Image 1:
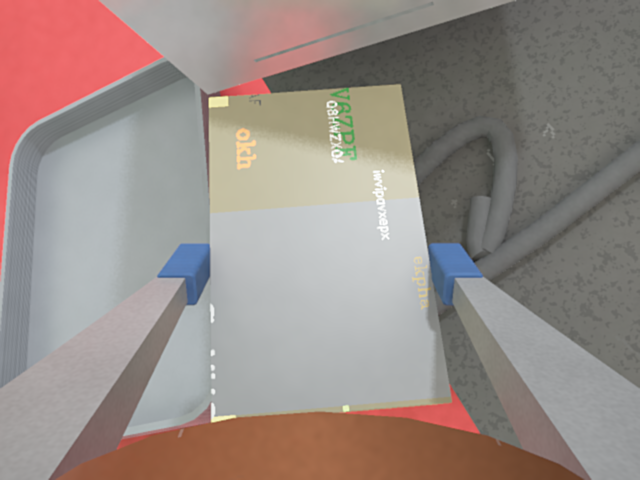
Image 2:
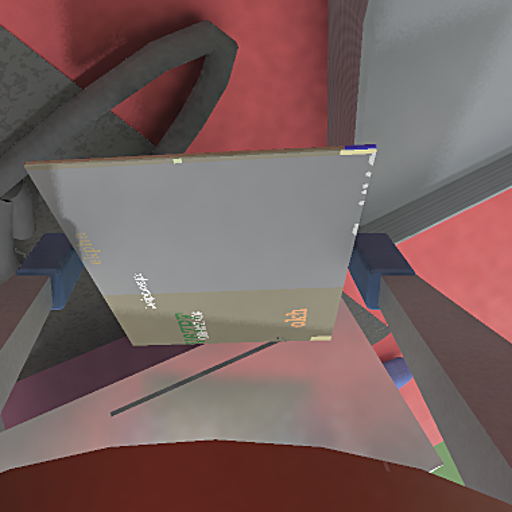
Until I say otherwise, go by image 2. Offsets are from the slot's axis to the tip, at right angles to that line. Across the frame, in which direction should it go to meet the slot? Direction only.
left
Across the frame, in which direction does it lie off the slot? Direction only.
right
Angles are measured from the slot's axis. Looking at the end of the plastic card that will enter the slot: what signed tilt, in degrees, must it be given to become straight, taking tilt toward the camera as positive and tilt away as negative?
2°
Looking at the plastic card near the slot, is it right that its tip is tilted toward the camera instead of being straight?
No
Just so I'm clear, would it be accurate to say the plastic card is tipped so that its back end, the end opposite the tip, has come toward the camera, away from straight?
Yes
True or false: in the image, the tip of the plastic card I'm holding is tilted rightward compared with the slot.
True
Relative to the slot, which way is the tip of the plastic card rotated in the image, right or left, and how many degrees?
Right, 4 degrees
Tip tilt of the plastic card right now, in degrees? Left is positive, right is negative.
-4°
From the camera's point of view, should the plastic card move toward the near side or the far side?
Toward the near side.
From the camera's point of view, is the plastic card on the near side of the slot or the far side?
The far side.
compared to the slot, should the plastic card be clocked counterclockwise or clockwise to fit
counterclockwise
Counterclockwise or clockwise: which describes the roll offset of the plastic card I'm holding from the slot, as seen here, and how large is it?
Clockwise, 24°.
